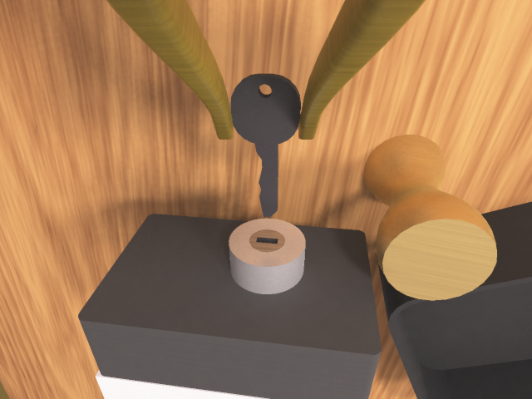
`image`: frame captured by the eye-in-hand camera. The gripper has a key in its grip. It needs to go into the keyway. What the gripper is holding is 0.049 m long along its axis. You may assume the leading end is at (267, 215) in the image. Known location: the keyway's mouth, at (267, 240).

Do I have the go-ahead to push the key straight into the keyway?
Yes. It's lined up and straight, so slide it straight in.

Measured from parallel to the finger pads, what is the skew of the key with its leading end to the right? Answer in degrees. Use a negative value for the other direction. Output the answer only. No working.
1

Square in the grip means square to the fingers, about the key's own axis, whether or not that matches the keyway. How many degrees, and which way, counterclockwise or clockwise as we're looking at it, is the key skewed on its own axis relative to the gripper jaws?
8 degrees clockwise

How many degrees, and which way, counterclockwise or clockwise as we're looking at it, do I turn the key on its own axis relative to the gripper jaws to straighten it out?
8 degrees counterclockwise
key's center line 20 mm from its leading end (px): (266, 165)
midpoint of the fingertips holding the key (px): (266, 132)
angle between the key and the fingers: 43°
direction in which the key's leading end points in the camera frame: [0.01, 0.84, 0.54]

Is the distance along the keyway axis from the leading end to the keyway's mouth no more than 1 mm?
no
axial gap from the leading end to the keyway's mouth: 12 mm
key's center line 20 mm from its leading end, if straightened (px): (267, 165)
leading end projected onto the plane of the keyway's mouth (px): (267, 240)
